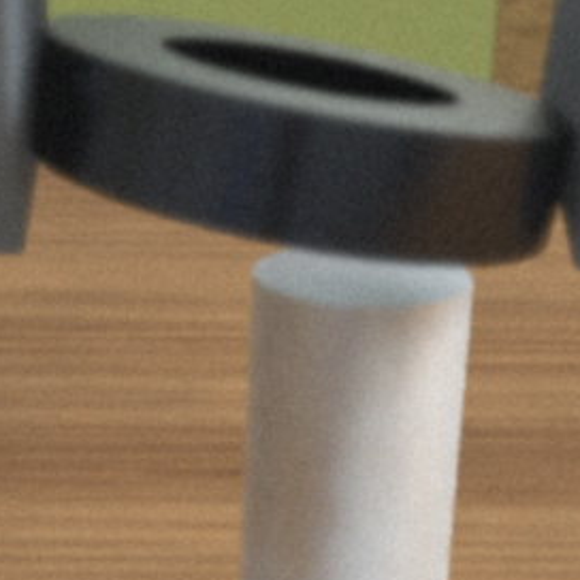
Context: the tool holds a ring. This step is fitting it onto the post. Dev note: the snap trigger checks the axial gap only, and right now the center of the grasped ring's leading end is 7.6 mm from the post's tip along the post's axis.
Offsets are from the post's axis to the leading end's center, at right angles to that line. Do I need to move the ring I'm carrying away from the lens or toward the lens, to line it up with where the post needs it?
I need to move it away from the lens.
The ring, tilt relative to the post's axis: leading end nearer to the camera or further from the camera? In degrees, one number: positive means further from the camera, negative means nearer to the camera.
-3
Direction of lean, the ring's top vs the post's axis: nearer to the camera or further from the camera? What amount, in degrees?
3° further
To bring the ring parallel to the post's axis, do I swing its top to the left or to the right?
left
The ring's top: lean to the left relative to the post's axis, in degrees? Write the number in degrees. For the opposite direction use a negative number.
-9
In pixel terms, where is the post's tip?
(361, 274)
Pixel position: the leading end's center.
(284, 189)
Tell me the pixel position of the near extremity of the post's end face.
(361, 306)
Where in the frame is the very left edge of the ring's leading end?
(29, 138)
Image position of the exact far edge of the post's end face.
(361, 244)
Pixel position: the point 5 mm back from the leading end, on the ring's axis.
(300, 115)
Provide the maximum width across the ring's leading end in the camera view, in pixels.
530
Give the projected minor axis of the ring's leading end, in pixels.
102
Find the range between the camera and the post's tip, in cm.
13.2 cm
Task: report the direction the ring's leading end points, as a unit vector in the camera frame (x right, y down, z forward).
[-0.17, 0.93, 0.32]
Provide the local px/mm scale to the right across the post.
14.3
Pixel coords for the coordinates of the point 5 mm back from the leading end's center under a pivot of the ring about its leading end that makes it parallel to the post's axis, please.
(288, 114)
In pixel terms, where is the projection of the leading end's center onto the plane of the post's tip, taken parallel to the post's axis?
(279, 299)
